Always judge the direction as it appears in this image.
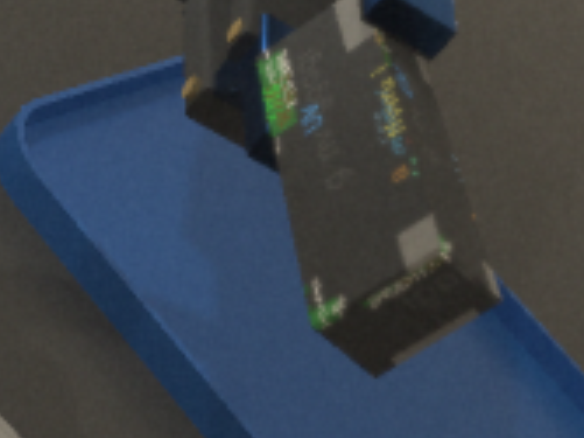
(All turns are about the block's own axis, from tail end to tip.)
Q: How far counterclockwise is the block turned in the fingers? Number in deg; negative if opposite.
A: -17

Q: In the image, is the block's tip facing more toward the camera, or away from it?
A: Toward
